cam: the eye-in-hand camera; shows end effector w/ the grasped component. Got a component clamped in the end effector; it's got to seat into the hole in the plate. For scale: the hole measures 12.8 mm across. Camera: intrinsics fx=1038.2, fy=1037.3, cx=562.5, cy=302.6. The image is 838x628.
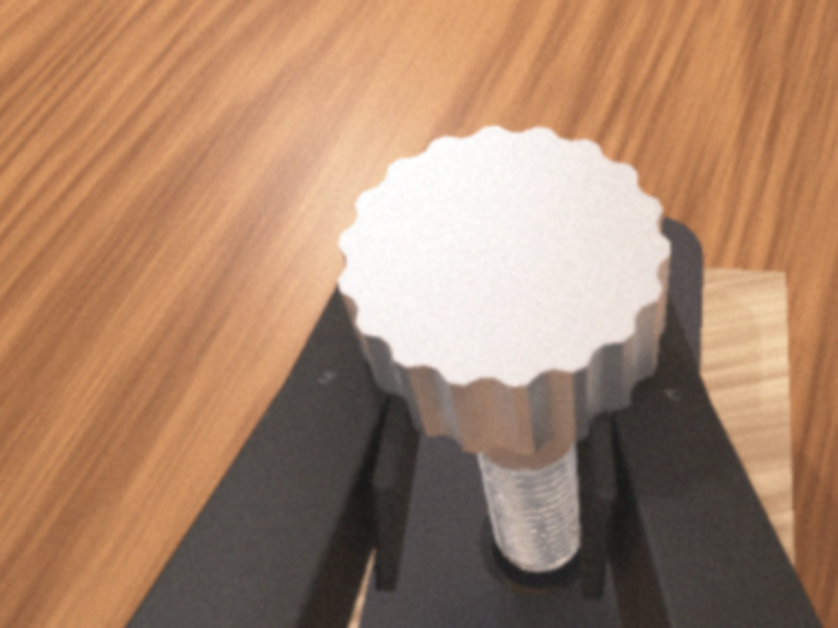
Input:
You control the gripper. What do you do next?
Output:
It's lined up and straight, so slide it straight in.
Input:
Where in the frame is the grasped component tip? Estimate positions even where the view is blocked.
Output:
[539, 531]
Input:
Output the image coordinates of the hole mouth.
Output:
[537, 538]
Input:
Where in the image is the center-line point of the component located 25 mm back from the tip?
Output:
[528, 443]
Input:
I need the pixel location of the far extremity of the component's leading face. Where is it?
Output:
[534, 492]
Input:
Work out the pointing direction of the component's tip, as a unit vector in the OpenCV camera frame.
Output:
[0.03, 0.58, 0.81]
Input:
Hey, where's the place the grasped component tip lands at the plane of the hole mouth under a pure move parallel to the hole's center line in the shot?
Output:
[540, 539]
